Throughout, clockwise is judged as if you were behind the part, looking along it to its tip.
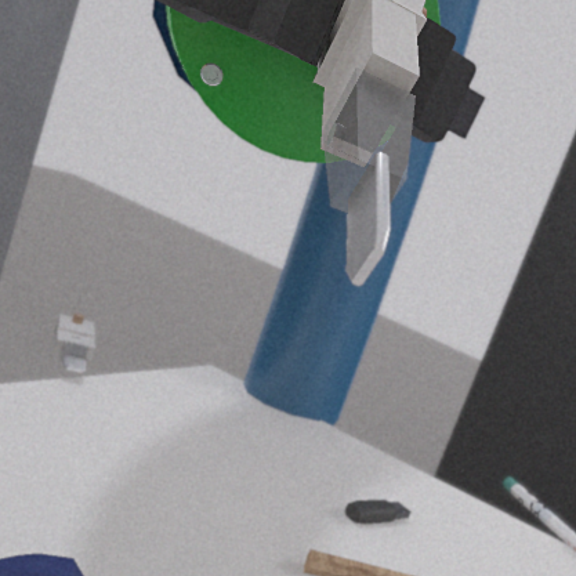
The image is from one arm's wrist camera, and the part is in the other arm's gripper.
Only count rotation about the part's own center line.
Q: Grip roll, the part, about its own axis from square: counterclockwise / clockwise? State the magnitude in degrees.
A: 3° clockwise
